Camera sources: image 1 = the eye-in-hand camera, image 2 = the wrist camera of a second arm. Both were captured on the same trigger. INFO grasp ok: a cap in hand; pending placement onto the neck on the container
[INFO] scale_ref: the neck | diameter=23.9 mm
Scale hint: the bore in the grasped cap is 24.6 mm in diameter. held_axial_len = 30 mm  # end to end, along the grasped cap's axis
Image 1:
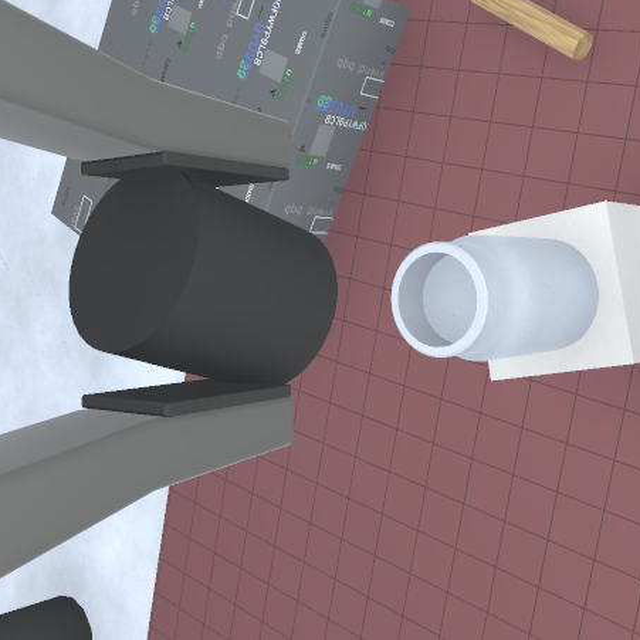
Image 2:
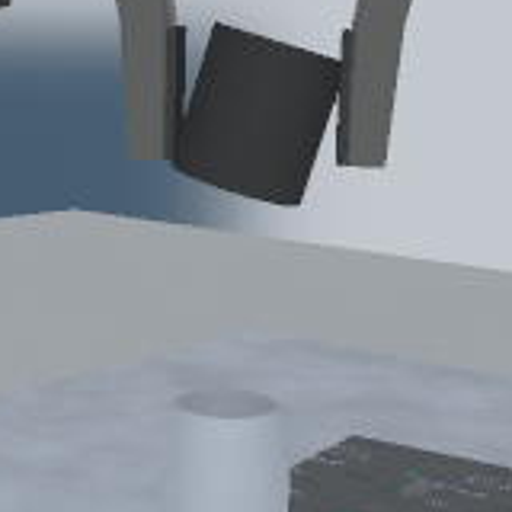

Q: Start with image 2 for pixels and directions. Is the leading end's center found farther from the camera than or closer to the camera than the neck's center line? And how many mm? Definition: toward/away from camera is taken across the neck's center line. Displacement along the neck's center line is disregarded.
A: 2.1 mm farther
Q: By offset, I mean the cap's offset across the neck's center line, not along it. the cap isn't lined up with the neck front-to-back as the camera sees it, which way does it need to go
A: forward, toward the camera
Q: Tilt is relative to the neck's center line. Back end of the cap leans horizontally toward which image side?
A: Right
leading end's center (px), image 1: [273, 307]
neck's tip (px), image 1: [436, 299]
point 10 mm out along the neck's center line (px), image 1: [408, 301]
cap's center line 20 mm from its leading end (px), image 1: [183, 275]
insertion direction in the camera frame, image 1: [0.61, 0.01, 0.79]
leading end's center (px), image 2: [234, 184]
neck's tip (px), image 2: [226, 403]
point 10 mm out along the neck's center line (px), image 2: [228, 357]
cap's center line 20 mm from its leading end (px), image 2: [265, 91]
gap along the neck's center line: 46.0 mm
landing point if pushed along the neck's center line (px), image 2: [227, 400]
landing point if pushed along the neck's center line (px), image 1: [427, 299]
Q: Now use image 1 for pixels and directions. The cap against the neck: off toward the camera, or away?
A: away
